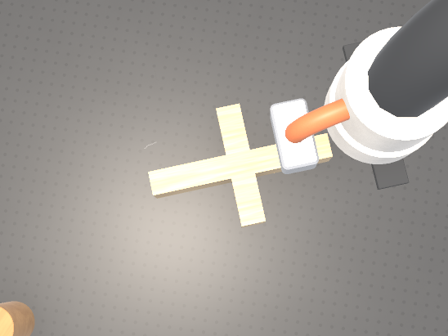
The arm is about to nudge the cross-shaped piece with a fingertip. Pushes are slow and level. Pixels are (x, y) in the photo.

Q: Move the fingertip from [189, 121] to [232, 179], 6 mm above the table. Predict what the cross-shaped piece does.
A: It slides, and turns counterclockwise by about 15° (seen from above).
